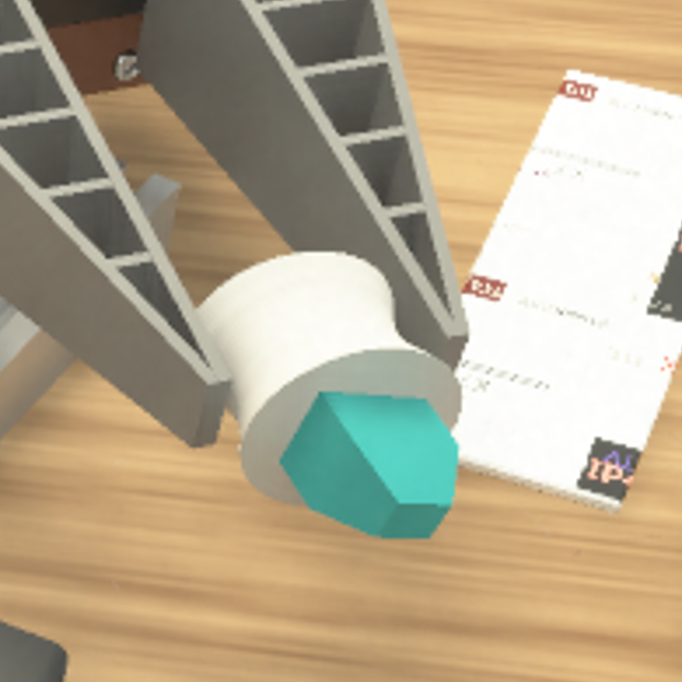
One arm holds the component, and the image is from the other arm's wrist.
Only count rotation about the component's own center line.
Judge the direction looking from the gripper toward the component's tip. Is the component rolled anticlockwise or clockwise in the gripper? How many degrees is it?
Anticlockwise, 16°
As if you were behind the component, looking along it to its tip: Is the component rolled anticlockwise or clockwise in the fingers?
Anticlockwise
